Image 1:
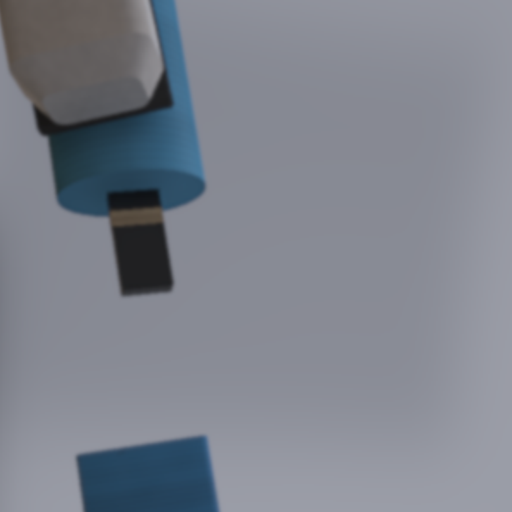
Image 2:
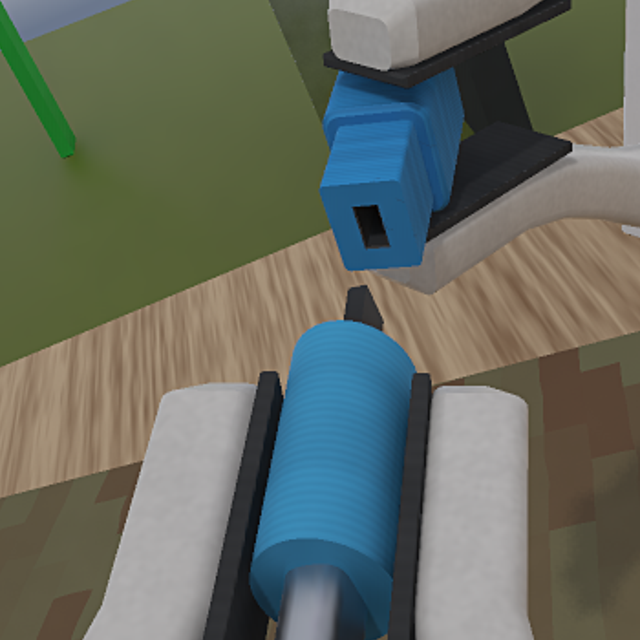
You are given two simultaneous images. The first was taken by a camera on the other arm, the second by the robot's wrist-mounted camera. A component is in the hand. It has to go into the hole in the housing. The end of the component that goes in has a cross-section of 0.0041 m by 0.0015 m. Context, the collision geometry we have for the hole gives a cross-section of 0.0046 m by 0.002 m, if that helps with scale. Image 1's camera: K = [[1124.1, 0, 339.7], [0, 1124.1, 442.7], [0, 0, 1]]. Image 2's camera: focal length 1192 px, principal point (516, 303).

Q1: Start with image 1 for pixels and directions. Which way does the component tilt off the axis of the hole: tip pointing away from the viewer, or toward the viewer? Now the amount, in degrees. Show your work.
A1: Tip at (147, 291)
10 mm back along its center line: (129, 172)
If it were straight, that would be at (129, 176)
The difference has a component of 4.2 px toward the viewer
At about 6.08 px/mm, that's 4.2 / 6.08 = 0.7 mm
Its tail end leans asin(0.7 / 10) = 4° that way, so its tip points away from the viewer
Answer: away, 4°

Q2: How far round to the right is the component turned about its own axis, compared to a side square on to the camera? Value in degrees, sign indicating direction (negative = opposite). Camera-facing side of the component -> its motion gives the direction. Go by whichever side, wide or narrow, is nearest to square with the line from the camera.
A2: 6

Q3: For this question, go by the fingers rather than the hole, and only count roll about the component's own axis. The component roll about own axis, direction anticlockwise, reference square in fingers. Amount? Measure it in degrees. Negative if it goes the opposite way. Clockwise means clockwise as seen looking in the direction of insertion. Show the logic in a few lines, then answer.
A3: Across its tip, its midline runs from (121, 294) to (173, 289)
Square in the fingers, that would run from (122, 296) to (173, 286)
So it's rolled about 15° anticlockwise
Answer: 15

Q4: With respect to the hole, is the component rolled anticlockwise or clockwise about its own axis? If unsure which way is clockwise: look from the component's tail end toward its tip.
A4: anticlockwise

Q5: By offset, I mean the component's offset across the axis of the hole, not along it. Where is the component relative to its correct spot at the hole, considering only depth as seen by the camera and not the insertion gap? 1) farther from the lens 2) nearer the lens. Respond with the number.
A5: 2

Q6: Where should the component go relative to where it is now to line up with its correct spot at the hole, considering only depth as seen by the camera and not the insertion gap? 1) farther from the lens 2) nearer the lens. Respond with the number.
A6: 1
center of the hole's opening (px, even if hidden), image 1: (144, 456)
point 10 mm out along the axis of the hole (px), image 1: (125, 335)
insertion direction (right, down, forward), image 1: [0.19, 0.96, -0.23]
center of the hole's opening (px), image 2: (371, 227)
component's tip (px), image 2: (366, 303)
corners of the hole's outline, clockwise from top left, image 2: (354, 208), (376, 206), (388, 246), (366, 247)
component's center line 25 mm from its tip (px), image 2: (330, 565)
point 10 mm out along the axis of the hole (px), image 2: (352, 303)
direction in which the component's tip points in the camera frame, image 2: [0.00, -0.67, 0.74]
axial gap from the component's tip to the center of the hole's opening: 12.6 mm
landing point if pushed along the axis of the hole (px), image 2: (389, 205)
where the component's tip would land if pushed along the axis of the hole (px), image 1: (172, 444)

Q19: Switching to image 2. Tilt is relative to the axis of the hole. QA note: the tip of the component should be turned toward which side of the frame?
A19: Right

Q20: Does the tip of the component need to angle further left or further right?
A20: Further right
